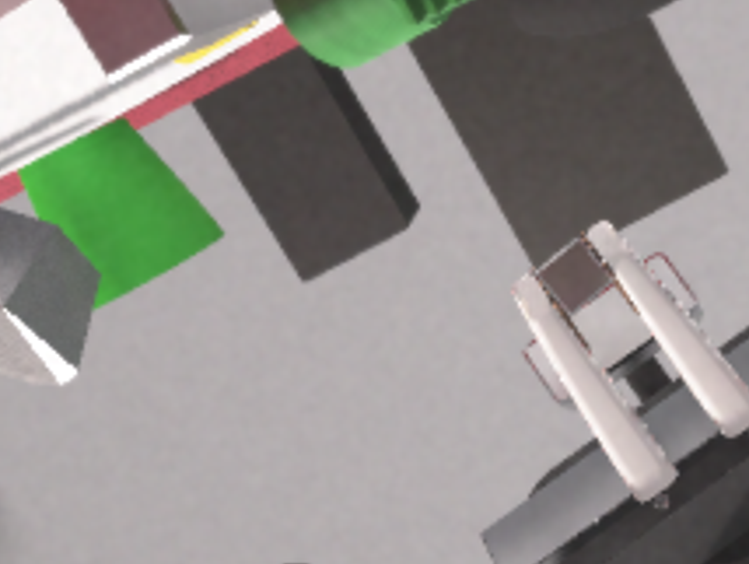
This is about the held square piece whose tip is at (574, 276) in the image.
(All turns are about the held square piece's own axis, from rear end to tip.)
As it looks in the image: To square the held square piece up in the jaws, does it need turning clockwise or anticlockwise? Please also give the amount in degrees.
4° clockwise
